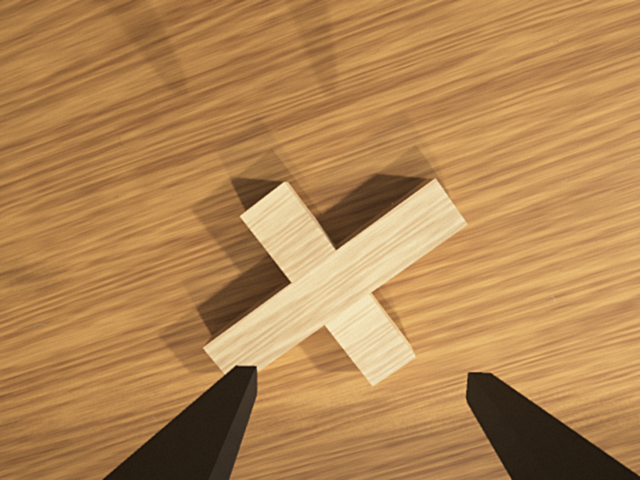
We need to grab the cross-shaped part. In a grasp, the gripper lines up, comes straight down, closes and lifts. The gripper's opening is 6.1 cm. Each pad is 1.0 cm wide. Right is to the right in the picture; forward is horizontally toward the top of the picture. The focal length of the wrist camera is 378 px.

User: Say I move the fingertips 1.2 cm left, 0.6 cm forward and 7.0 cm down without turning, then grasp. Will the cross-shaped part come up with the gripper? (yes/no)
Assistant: no
